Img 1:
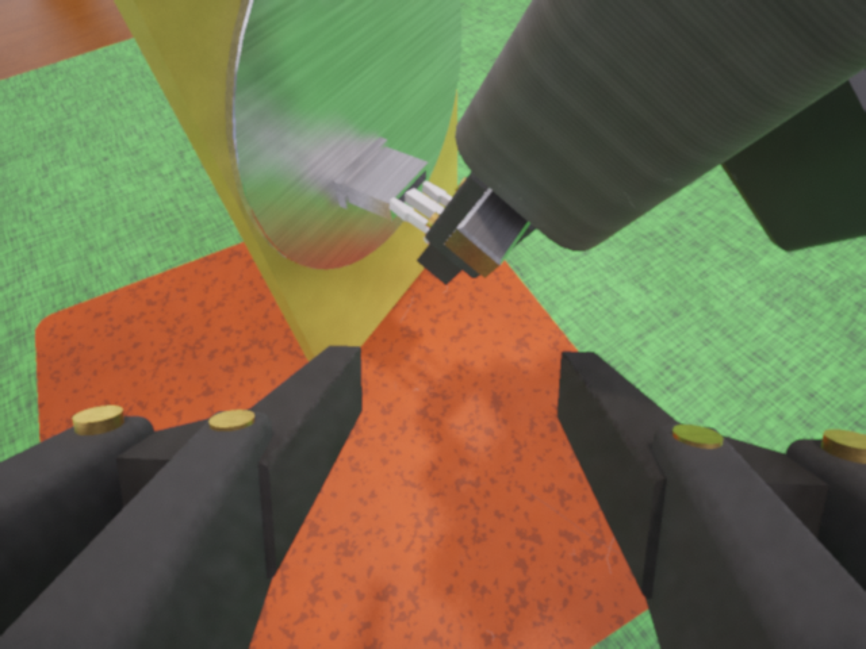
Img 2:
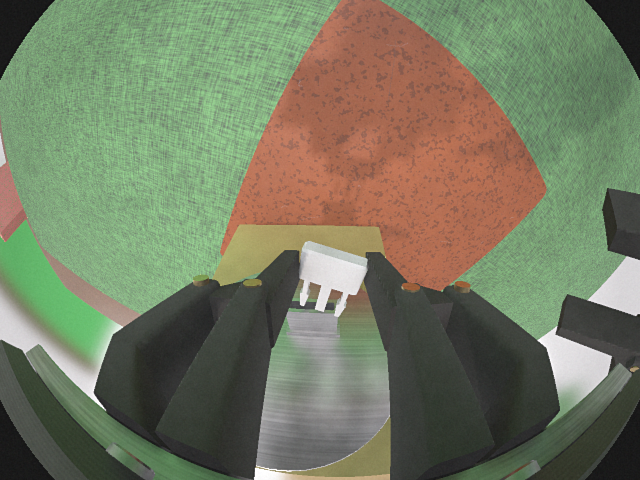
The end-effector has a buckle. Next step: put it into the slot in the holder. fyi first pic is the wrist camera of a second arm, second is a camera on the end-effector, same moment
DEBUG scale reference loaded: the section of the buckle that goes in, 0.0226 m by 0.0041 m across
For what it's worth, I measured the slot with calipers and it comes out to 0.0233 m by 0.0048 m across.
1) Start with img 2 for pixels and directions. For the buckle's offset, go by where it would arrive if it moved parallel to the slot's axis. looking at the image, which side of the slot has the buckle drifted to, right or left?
right

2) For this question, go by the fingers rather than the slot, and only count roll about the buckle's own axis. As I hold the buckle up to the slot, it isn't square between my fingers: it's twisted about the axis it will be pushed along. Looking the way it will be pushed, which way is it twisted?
Clockwise

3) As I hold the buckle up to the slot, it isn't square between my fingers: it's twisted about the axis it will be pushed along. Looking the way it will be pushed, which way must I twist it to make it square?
Counterclockwise

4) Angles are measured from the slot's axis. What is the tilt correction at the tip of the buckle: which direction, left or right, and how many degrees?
Right, 11°

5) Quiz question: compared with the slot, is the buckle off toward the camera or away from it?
Toward it

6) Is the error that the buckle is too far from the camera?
No

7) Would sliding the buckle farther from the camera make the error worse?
No

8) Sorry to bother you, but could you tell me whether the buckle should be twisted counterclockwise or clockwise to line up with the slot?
Counterclockwise

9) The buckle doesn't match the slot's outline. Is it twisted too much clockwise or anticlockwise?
clockwise

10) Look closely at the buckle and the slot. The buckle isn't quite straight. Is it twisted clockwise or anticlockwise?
clockwise
